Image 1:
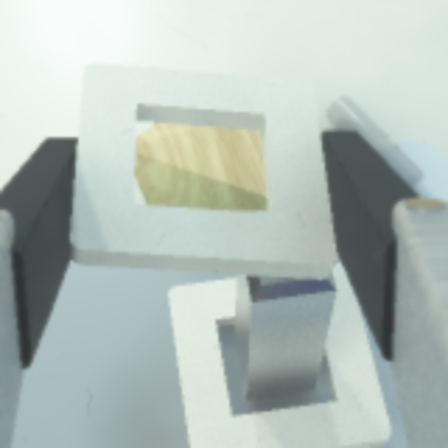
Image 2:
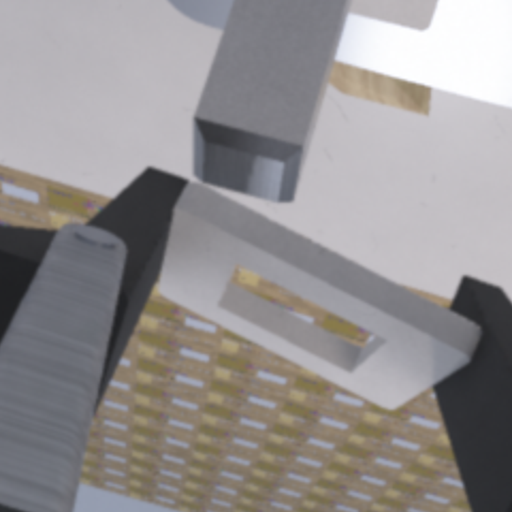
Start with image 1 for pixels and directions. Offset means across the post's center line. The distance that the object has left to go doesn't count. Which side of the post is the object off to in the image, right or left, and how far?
Left, 15.4 mm
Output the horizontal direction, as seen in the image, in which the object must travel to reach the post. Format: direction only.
right
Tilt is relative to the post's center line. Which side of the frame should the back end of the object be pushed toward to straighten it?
Left
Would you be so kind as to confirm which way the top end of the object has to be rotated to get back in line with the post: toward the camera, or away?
Toward
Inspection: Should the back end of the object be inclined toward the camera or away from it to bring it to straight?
The back end should be inclined 8° toward the camera.
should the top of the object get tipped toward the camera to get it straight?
yes
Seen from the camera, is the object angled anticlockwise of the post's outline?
No
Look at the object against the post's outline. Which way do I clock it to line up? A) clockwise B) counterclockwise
B
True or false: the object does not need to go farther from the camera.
True
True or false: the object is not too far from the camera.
False
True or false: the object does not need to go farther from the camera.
True
